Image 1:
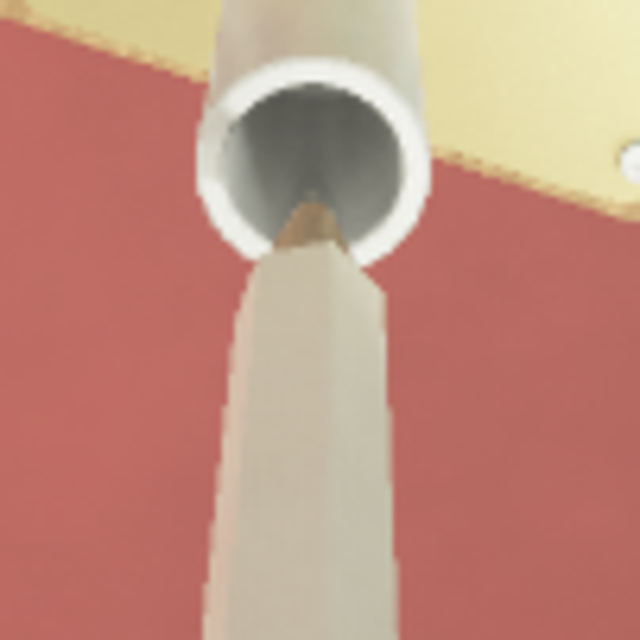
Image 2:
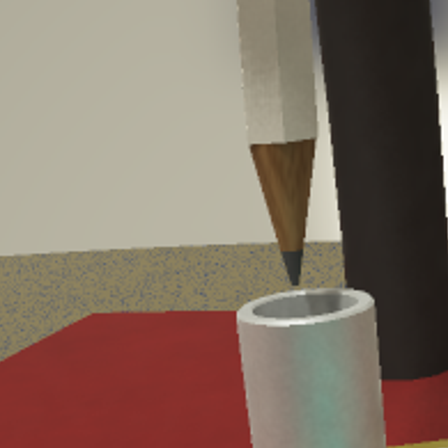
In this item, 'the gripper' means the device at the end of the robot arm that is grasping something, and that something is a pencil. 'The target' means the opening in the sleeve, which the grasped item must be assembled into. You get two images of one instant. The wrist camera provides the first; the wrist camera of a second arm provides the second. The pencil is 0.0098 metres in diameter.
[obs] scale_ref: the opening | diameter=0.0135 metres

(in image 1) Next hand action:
It's lined up and straight, so guide it straight in.
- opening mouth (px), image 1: [312, 169]
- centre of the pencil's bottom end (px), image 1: [312, 195]
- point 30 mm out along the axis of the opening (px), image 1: [306, 357]
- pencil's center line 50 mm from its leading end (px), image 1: [300, 580]
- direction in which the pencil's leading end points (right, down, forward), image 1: [0.06, -0.24, 0.97]
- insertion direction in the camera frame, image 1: [0.06, -0.24, 0.97]
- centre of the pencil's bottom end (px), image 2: [295, 285]
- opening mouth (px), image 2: [305, 303]
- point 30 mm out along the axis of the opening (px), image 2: [285, 66]
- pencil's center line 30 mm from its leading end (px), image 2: [275, 46]
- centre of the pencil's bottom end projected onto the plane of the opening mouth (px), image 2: [297, 304]
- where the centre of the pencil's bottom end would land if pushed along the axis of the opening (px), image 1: [313, 182]
